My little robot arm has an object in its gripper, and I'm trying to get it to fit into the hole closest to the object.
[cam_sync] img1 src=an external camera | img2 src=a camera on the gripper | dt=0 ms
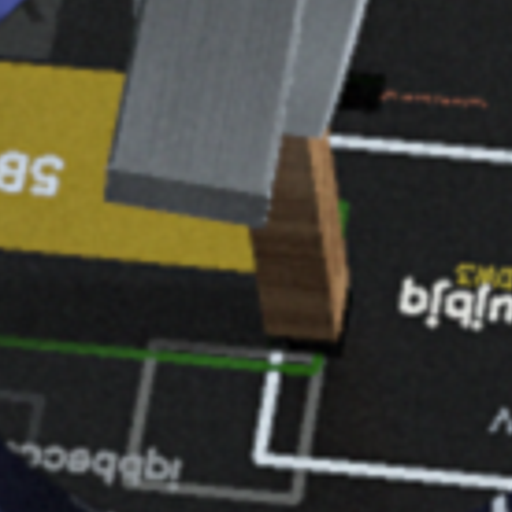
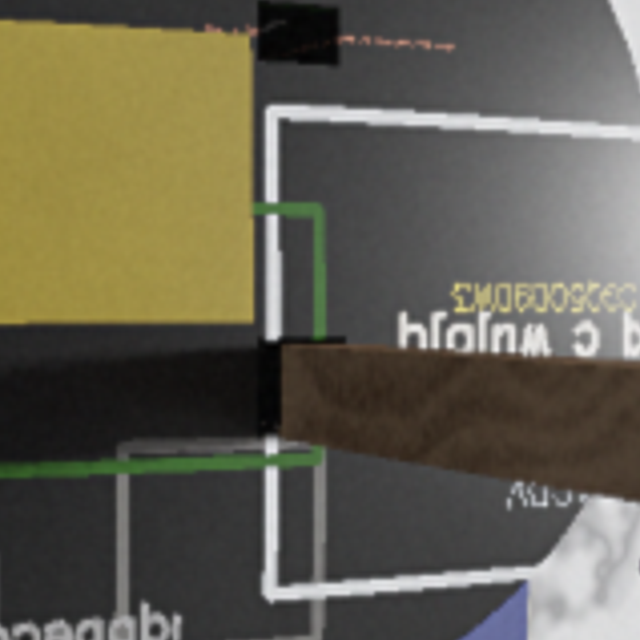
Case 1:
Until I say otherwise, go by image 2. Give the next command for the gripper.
It's lined up and straight, so guide it straight in.
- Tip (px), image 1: [307, 307]
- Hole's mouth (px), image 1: [308, 321]
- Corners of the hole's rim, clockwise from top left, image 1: [277, 286], [350, 292], [339, 356], [266, 349]
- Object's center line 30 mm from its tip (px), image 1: [285, 165]
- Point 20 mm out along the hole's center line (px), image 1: [294, 228]
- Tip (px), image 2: [320, 391]
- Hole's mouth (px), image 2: [301, 387]
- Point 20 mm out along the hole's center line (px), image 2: [423, 400]
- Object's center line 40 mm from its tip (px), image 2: [612, 424]
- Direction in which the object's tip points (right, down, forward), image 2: [-0.27, -0.03, 0.96]
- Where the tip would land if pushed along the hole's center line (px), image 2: [302, 389]
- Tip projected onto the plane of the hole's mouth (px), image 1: [309, 322]
